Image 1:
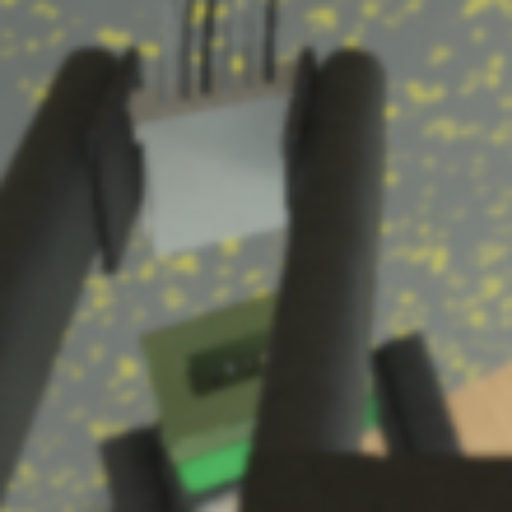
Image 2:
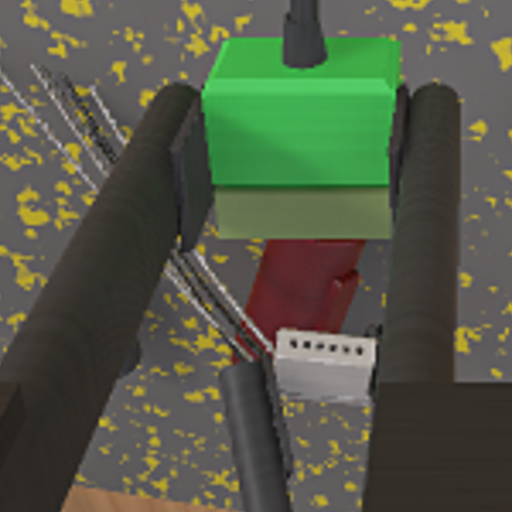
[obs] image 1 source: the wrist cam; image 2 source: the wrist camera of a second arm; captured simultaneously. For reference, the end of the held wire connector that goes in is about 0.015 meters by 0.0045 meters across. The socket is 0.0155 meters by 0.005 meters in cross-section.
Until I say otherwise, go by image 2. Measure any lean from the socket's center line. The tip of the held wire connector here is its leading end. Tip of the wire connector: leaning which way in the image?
Right
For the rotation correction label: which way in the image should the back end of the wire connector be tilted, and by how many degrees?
Right, 5°
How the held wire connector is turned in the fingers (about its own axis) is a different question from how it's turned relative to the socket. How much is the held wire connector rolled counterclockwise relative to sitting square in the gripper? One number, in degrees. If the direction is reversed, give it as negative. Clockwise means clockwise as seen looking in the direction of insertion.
+21
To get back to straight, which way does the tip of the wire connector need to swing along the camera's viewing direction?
Away from the camera
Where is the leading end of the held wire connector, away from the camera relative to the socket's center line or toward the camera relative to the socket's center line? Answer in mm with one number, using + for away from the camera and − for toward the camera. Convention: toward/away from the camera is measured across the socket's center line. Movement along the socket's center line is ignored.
+4.4
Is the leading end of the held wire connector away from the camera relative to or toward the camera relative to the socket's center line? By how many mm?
away, 4.4 mm
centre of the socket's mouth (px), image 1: [254, 355]
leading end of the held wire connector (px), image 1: [225, 225]
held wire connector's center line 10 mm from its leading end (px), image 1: [220, 147]
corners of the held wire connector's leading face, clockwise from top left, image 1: [144, 228], [292, 194], [304, 223], [154, 258]
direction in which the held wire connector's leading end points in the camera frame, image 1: [-0.02, 0.86, 0.51]
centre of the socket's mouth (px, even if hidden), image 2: [316, 209]
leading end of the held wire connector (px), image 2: [326, 347]
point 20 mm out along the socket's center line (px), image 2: [324, 322]
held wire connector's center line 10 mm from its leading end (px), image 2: [322, 370]
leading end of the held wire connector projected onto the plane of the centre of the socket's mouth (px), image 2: [314, 190]
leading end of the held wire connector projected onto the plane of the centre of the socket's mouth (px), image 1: [250, 317]
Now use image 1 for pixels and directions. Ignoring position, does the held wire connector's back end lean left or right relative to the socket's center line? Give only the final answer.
right
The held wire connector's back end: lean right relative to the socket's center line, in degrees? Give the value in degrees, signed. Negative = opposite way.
+9
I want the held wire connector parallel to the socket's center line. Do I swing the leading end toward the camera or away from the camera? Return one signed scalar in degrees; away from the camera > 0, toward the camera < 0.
+25
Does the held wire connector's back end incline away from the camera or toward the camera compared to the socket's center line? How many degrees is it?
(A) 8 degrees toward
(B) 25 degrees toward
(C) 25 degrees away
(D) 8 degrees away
C
